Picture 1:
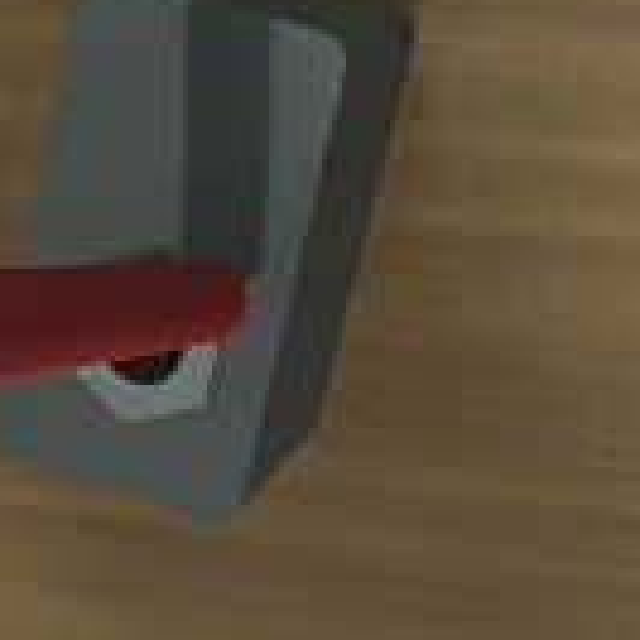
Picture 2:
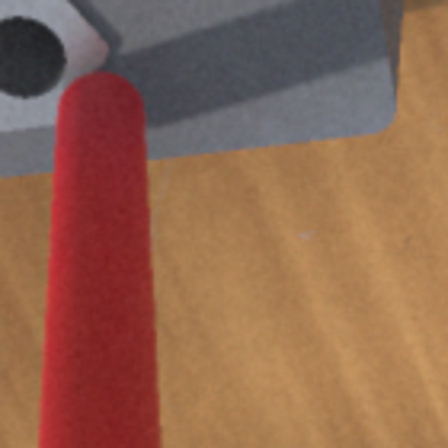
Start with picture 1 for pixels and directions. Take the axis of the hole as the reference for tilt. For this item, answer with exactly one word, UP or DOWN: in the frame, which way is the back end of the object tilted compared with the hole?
UP

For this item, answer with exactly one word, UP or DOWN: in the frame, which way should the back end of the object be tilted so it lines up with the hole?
DOWN

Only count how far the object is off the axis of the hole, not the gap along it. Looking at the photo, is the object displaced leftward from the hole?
No

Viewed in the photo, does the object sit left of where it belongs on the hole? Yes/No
No

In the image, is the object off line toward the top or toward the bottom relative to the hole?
Toward the top

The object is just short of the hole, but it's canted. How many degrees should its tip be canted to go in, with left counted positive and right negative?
+5°

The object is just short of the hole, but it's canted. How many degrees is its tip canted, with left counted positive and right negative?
-5°
